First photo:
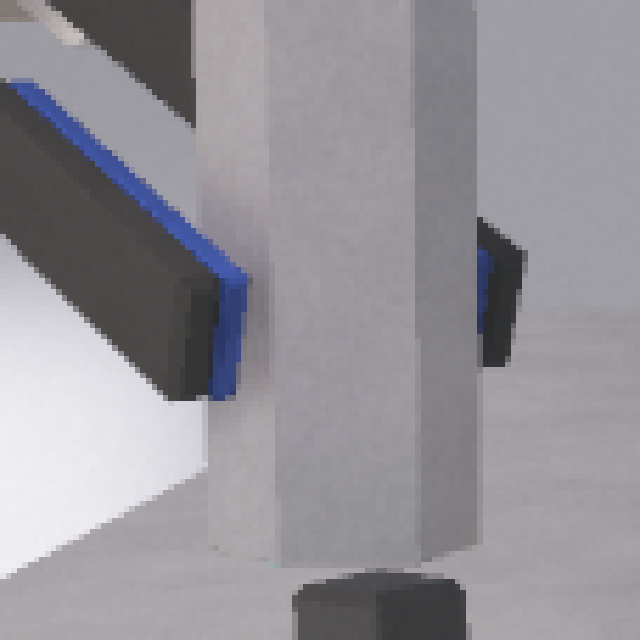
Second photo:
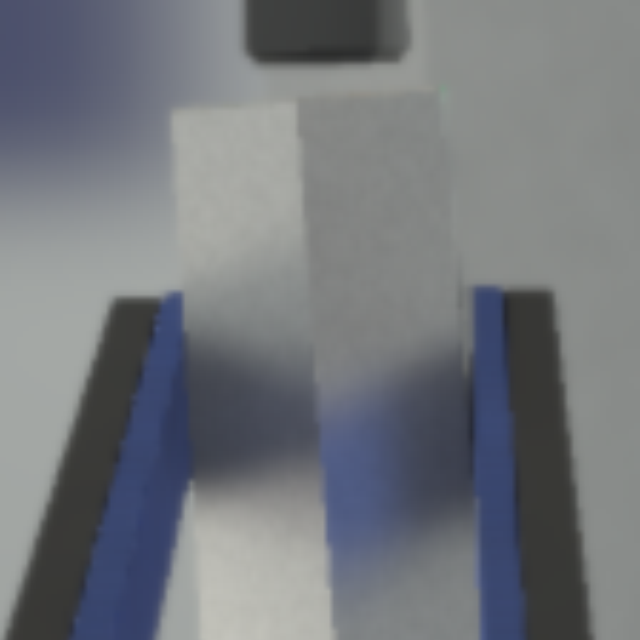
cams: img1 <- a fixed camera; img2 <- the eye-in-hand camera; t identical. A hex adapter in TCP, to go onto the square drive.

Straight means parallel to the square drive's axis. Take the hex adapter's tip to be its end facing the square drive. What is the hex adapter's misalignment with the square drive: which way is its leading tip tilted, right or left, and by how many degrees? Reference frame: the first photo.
Left, 2 degrees

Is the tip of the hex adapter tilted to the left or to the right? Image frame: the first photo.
The tip is tilted to the left.

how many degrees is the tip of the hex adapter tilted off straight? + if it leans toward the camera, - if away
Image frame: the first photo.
+2°

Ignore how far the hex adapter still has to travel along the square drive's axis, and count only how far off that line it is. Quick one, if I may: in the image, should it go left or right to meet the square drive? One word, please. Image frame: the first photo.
right

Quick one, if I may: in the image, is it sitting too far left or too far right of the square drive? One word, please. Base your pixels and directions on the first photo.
left

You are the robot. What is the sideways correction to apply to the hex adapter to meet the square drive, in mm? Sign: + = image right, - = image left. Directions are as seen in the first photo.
+2.3 mm

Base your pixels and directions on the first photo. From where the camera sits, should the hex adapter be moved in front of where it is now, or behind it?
in front
